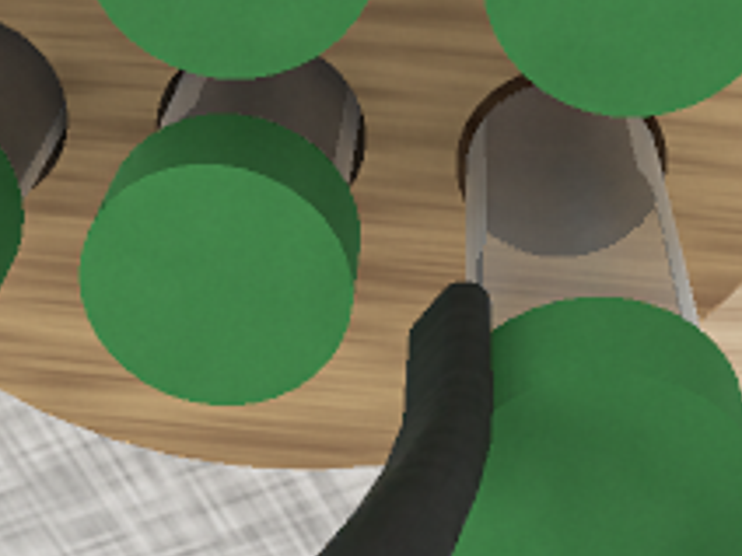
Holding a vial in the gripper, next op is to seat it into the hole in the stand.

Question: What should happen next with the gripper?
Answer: It's lined up and straight, so push it straight in.
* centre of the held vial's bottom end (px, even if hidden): (562, 167)
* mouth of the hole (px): (561, 164)
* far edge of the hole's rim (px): (572, 256)
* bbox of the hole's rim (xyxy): [456, 66, 666, 257]
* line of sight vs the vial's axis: 25 deg
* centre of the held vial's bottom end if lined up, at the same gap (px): (562, 167)
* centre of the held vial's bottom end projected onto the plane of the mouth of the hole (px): (561, 164)
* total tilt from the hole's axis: 0 deg
